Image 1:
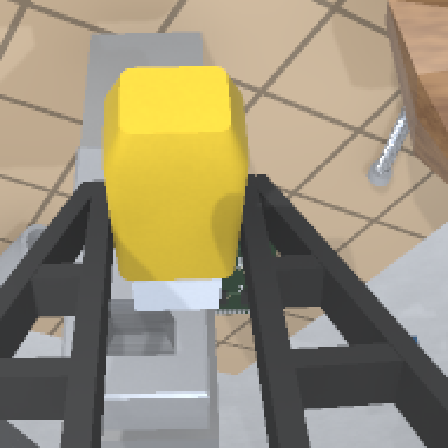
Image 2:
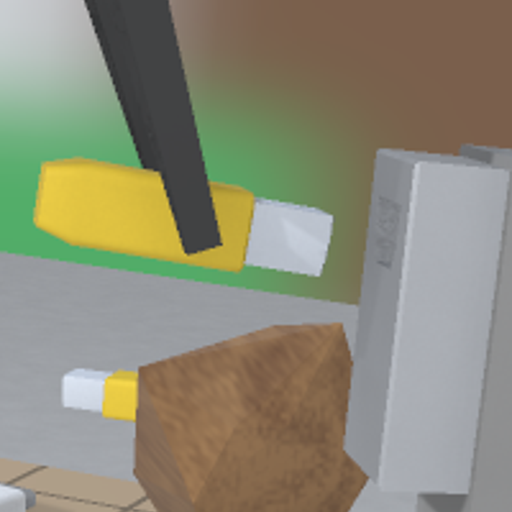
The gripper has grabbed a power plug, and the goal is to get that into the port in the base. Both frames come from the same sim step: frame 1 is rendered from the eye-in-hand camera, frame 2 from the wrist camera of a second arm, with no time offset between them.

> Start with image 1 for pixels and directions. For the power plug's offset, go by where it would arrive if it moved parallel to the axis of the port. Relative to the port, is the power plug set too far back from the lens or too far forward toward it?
Too far back from the lens, 3.0 mm.
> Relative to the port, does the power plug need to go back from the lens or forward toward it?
Forward toward the lens, 3.0 mm.
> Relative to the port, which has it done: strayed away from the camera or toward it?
away
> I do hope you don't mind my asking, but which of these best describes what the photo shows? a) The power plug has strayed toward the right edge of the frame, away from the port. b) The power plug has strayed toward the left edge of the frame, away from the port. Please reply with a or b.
a
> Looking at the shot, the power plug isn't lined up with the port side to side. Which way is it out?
Right
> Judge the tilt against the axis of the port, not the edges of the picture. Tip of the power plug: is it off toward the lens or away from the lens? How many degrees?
Away from the lens, 5.0°
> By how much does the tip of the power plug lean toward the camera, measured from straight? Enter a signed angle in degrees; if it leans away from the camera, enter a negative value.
-5.0°
